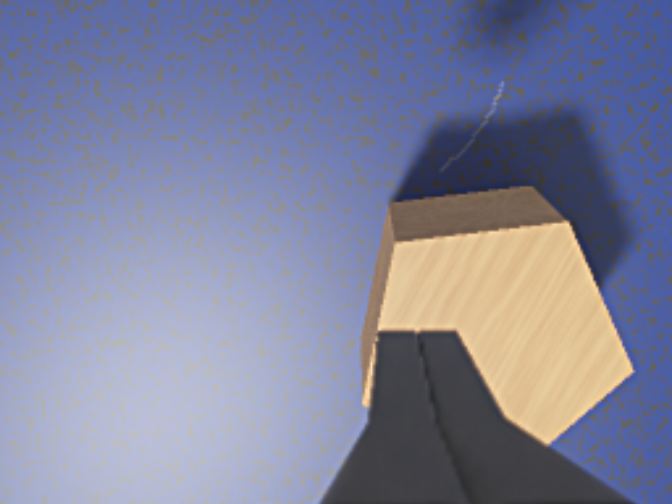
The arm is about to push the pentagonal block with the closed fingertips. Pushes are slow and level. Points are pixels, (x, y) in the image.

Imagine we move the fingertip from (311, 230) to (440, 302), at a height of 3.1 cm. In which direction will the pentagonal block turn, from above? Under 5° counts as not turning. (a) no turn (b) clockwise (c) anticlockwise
a
